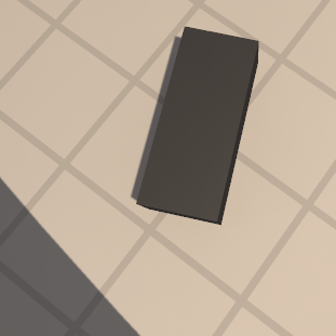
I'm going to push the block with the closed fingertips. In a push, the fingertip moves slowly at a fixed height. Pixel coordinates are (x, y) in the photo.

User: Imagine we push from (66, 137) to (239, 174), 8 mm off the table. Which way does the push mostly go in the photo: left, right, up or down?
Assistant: right

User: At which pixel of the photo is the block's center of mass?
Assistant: (203, 126)

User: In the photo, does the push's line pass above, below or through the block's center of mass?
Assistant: Below it

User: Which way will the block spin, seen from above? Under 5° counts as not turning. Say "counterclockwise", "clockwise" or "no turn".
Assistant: counterclockwise
